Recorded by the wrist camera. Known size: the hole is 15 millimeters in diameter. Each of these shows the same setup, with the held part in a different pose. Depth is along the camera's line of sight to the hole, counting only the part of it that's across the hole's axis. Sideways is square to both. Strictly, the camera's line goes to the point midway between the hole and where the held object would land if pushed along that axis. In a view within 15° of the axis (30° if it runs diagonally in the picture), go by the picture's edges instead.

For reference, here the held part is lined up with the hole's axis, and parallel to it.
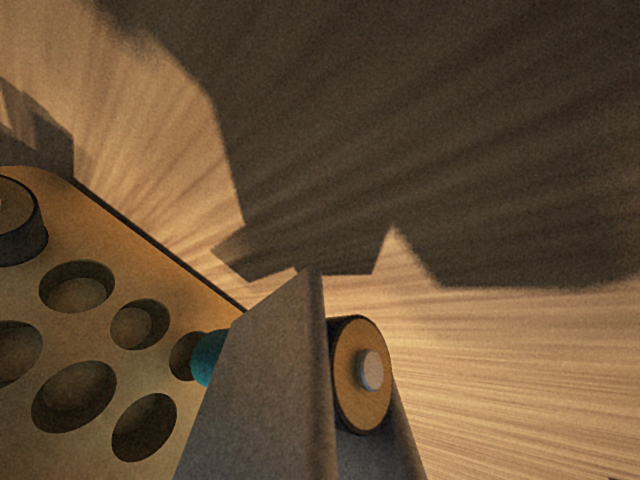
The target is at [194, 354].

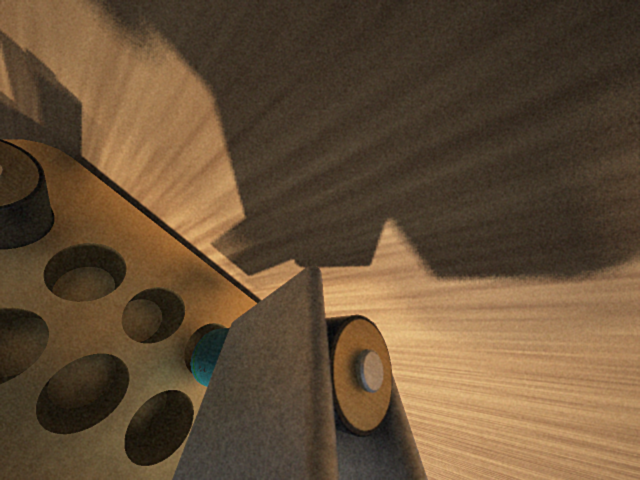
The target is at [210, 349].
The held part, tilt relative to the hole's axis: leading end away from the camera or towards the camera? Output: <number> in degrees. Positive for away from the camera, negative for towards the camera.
0

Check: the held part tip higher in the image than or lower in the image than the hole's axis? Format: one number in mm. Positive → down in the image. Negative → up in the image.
1.7

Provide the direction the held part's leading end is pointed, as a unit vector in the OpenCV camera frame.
[-0.68, 0.32, 0.66]

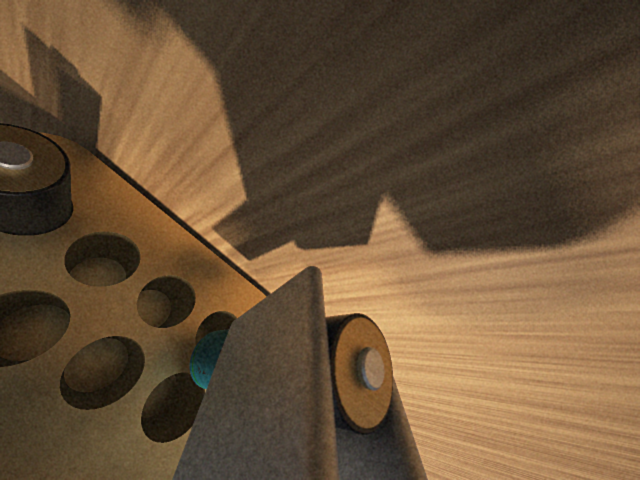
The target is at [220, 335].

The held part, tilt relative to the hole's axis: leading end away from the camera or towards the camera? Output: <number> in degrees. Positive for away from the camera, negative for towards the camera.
0

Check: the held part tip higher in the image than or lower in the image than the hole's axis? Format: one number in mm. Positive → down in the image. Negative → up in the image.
6.1

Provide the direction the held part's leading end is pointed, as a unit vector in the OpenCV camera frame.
[-0.68, 0.33, 0.65]

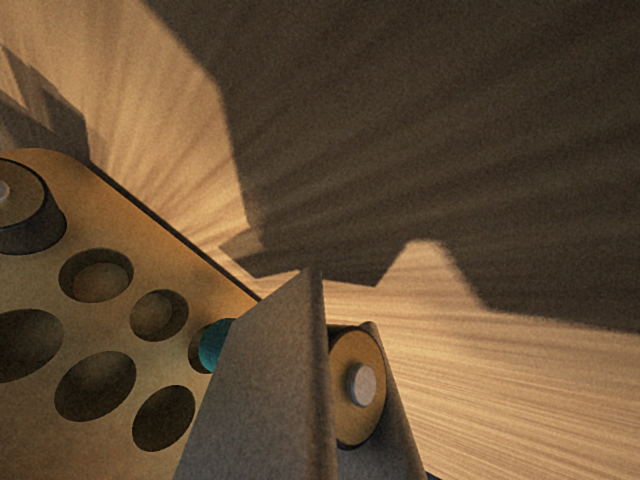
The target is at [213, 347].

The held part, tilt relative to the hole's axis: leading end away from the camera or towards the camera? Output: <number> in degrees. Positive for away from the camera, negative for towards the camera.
0

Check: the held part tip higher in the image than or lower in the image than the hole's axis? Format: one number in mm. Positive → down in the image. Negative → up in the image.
-1.8

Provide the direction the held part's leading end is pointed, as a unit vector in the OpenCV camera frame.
[-0.64, 0.25, 0.73]

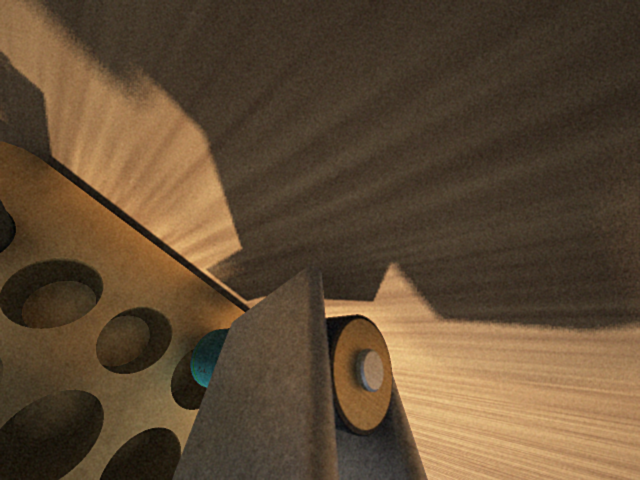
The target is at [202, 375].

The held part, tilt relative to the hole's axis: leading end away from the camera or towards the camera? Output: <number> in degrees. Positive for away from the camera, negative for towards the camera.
0

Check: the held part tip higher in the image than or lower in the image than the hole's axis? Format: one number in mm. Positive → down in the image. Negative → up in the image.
-4.9

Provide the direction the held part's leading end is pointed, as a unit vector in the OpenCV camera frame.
[-0.68, 0.32, 0.66]

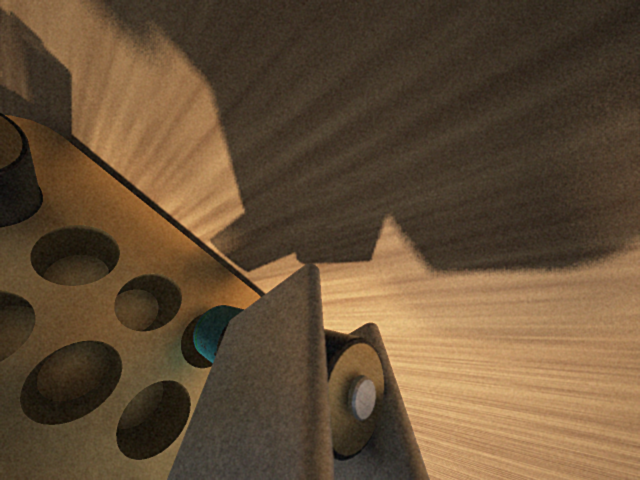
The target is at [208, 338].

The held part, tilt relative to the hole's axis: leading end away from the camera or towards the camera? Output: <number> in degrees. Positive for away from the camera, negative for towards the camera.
1

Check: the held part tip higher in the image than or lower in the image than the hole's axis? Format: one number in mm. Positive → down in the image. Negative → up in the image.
-2.1

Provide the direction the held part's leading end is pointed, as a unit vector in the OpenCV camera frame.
[-0.67, 0.14, 0.73]

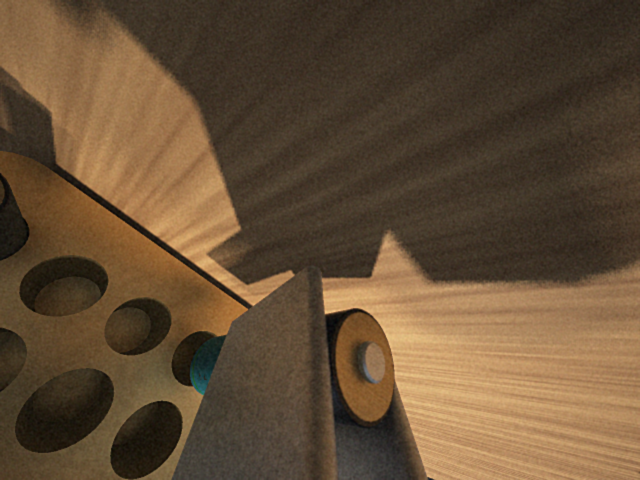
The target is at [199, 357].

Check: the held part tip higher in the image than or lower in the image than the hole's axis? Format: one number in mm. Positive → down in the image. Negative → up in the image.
1.3

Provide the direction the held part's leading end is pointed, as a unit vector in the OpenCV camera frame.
[-0.68, 0.37, 0.64]

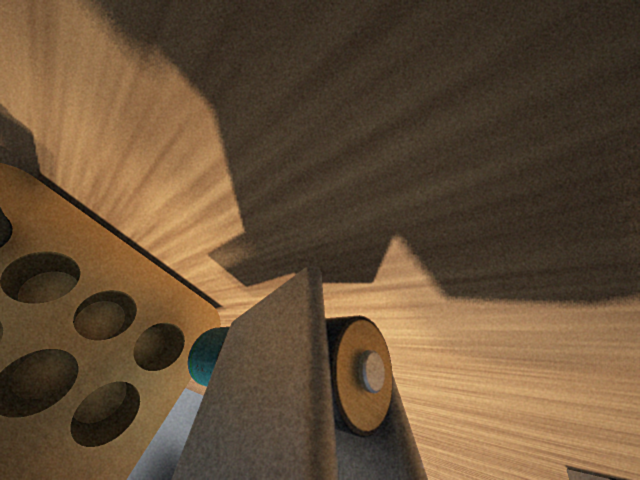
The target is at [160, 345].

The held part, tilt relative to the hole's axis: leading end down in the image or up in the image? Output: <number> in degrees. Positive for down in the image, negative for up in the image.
-1

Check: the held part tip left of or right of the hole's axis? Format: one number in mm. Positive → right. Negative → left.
7.7

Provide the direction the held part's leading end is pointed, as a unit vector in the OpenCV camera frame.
[-0.69, 0.31, 0.65]
